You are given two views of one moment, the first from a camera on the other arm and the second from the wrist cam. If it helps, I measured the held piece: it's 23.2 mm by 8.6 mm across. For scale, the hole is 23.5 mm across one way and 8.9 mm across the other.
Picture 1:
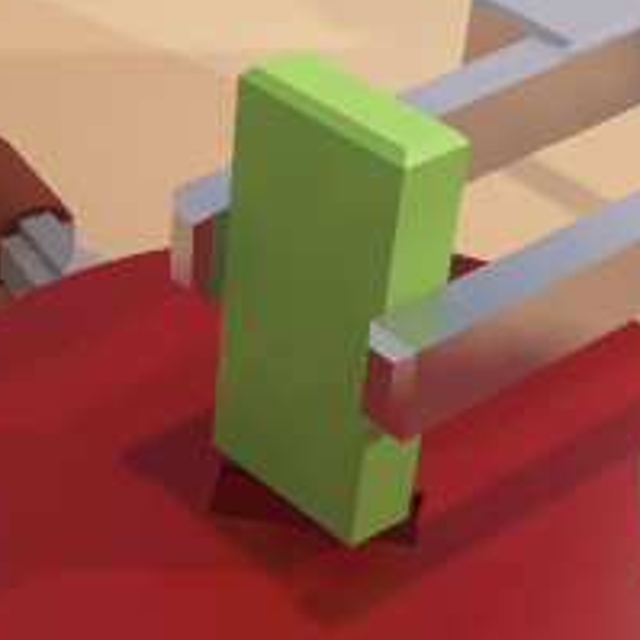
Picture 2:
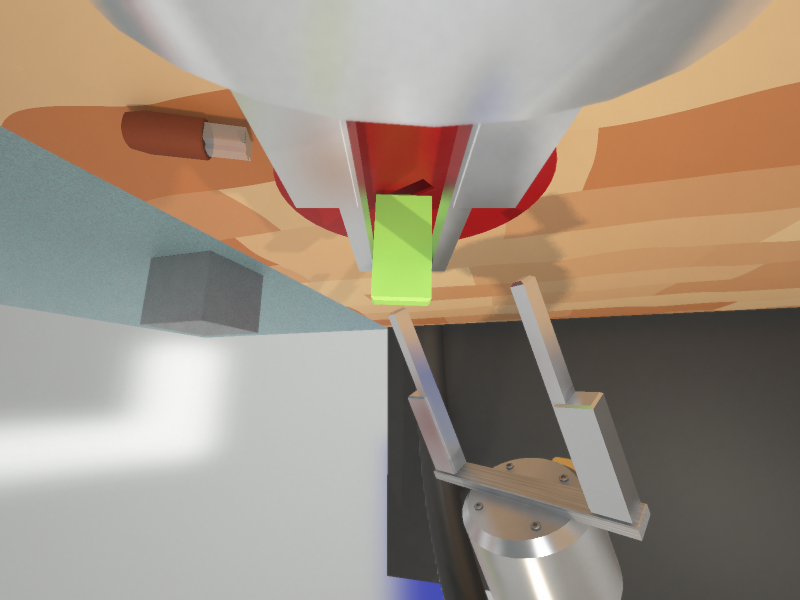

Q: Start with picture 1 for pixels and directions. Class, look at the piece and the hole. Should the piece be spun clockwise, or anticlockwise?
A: anticlockwise
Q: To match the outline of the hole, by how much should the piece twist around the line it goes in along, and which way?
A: Anticlockwise, 38°.
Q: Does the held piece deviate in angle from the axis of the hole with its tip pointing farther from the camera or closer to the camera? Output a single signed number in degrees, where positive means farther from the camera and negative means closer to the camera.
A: -3
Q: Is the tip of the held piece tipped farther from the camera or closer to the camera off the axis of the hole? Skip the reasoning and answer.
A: closer
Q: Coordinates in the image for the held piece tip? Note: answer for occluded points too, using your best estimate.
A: [307, 488]
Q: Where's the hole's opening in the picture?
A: [315, 501]
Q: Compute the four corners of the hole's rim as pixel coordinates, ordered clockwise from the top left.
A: [221, 461], [422, 493], [412, 544], [206, 510]
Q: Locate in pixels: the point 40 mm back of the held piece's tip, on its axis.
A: [345, 159]
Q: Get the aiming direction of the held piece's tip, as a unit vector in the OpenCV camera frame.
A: [-0.02, 0.70, 0.71]
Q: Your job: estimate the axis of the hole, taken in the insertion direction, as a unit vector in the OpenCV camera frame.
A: [-0.01, 0.66, 0.75]
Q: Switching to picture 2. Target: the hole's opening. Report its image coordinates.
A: [405, 194]
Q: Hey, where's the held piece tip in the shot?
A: [403, 198]
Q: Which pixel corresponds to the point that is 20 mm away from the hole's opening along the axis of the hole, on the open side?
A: [406, 237]
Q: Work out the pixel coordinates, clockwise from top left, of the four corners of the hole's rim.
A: [378, 198], [422, 179], [435, 189], [391, 206]
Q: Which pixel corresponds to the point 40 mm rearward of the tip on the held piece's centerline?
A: [401, 287]
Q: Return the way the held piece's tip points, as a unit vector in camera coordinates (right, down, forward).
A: [0.03, -0.96, 0.27]
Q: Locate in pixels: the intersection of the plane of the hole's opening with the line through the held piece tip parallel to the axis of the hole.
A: [403, 194]
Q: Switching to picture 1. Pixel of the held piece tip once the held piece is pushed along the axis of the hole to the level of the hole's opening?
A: [305, 500]
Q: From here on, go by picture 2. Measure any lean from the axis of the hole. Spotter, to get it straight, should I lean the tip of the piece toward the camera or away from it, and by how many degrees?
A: Toward the camera, 2°
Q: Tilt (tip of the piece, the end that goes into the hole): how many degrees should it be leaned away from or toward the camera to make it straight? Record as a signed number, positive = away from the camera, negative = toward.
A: -2°
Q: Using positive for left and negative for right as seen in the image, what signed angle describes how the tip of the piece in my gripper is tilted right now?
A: -2°
